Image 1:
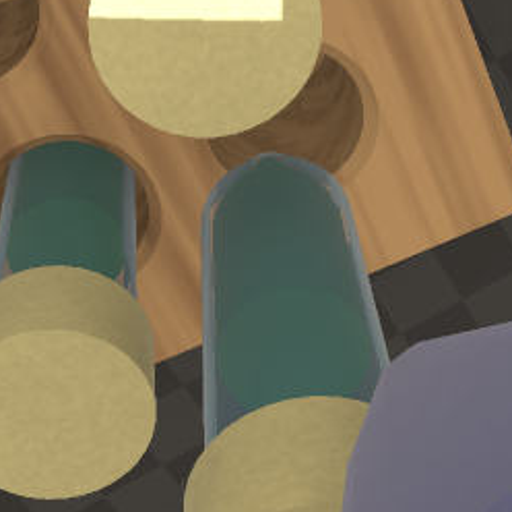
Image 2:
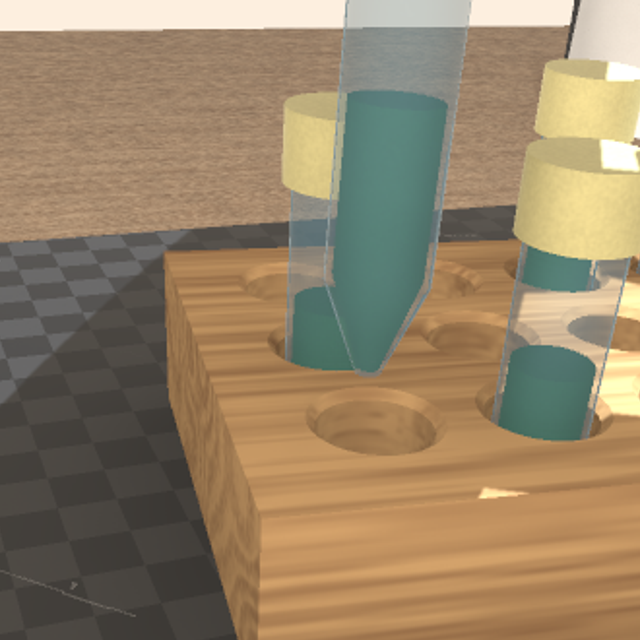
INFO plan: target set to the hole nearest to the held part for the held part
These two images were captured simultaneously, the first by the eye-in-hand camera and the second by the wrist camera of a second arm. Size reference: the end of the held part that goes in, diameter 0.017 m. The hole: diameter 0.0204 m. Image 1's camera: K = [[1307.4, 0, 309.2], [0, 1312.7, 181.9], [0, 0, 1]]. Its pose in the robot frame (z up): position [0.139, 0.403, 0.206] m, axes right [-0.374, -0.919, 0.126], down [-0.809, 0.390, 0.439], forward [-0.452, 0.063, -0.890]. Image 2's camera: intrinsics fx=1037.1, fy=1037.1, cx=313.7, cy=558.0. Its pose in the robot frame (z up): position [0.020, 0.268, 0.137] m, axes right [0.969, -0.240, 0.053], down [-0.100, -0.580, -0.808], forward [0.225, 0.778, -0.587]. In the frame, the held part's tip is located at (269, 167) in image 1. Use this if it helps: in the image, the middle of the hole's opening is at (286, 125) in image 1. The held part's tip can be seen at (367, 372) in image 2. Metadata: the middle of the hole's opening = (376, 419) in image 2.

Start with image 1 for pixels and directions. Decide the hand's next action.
Tilt the held part's rear end 2° to the right, pivoting on its tip. Move the held part 3 mm to the right and 2 mm toward the viewer. Then slide it straight in.
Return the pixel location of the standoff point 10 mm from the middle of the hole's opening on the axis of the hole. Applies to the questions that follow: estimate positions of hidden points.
(295, 159)
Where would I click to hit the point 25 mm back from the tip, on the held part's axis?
(282, 267)
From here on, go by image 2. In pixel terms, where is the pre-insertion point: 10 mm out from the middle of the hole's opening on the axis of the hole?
(381, 364)
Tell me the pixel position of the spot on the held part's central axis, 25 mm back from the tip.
(384, 219)
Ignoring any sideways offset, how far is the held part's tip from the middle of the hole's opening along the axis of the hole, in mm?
7 mm
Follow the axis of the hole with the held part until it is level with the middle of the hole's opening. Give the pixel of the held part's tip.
(363, 409)
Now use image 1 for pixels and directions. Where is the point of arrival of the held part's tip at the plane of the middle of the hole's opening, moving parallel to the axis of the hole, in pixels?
(264, 144)
